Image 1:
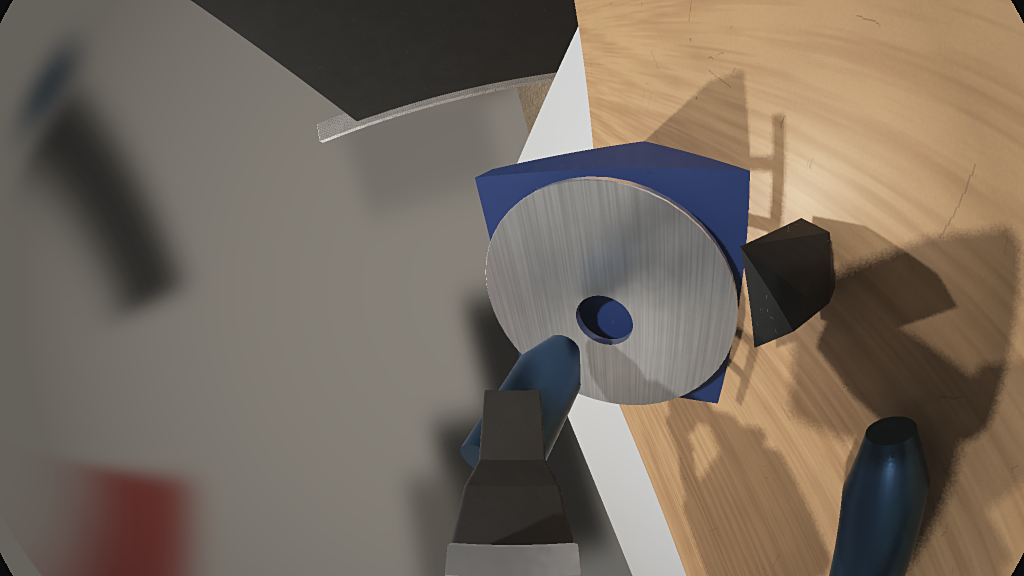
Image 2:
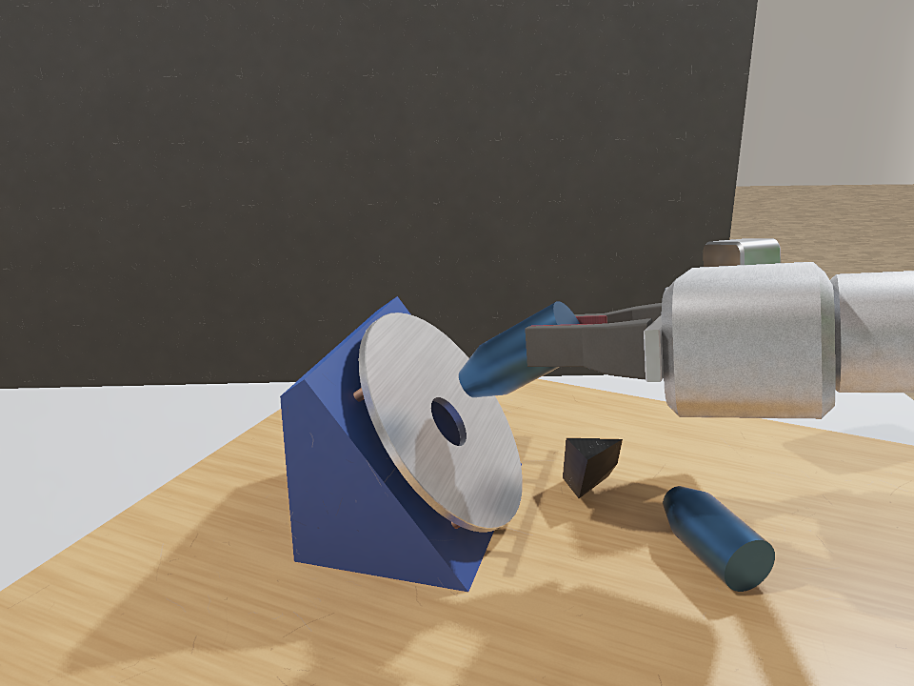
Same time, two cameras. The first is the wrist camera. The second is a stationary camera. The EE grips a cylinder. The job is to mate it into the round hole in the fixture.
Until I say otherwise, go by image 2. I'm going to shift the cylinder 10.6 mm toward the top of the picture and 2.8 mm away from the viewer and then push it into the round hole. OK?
No. That move goes the wrong way. Tilt the cylinder's rear end 3° toward the top of the picture and 3° away from the viewer, pivoting on its tip. Move the cylinder 10.6 mm toward the bottom of the picture and 2.8 mm away from the viewer. Then slide it straight in.
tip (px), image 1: (562, 348)
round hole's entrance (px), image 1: (603, 321)
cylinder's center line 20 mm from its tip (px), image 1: (543, 384)
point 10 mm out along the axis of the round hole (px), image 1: (596, 335)
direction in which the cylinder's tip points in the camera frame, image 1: [0.45, -0.56, 0.70]
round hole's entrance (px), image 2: (449, 421)
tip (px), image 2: (468, 383)
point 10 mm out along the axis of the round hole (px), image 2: (464, 411)
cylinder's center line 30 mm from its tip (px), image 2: (519, 355)
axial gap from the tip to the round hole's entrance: 20.7 mm
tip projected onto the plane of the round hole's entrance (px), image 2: (435, 403)
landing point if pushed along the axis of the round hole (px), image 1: (580, 319)
